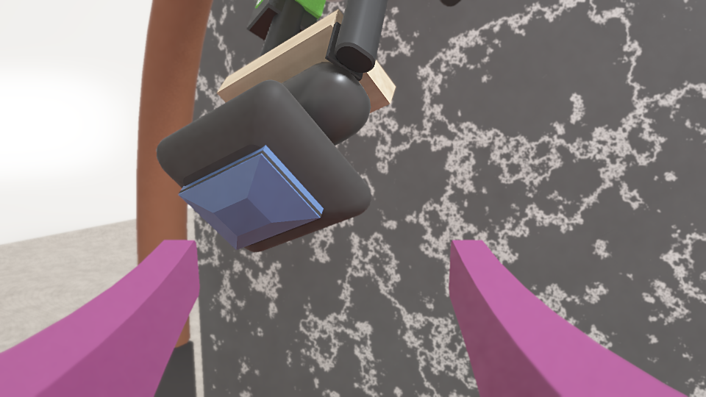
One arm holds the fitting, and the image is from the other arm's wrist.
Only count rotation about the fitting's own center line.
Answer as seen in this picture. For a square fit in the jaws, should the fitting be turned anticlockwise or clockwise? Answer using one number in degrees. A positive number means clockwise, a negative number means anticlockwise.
-14
